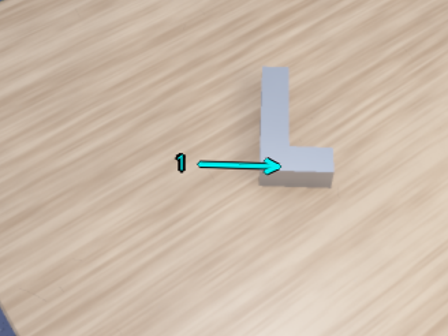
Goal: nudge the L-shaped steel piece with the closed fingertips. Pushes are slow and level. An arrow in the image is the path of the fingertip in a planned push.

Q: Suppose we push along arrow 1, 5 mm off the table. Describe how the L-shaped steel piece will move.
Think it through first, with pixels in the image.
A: The push goes from (200, 164) to (277, 166).
In the image, it goes mostly right.
The center of mass is at (283, 134). Projected to the push's height, it's at (282, 139).
The push's line passes below the center of mass.
Pushing right, below the center of mass, turns it counterclockwise.
Answer: It slides, and turns counterclockwise by about 20° (seen from above).
